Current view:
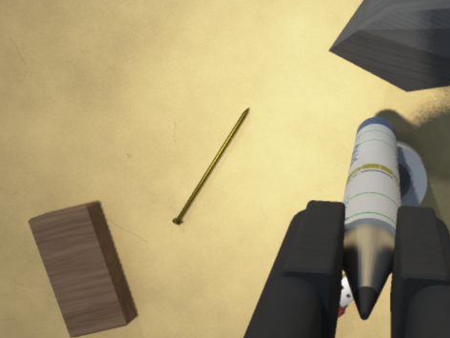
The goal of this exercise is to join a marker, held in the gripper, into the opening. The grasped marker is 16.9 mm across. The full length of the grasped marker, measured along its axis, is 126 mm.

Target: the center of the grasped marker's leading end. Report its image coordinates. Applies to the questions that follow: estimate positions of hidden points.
(376,135)

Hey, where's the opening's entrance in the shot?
(390,182)

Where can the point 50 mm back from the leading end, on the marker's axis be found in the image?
(373,177)

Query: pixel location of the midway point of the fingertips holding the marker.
(368,251)

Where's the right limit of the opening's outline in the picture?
(410,182)

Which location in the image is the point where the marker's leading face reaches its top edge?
(376,118)

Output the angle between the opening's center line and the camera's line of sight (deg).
10°

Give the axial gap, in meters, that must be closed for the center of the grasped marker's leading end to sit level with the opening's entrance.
Can't tell exactly from nearly end-on: probably 0.000 to 0.018 m. A side view would settle it.

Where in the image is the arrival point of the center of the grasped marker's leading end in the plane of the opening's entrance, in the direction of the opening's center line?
(376,134)

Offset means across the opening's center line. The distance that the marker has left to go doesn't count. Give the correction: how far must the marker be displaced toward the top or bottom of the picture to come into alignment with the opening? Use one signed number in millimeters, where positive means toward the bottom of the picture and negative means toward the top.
+21 mm

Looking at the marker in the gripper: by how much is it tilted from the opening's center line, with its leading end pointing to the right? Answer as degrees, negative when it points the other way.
-1

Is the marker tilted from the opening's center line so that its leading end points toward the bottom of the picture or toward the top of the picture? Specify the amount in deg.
Up, 11°

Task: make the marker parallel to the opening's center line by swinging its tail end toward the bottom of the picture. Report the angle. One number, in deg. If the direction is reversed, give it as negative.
-11
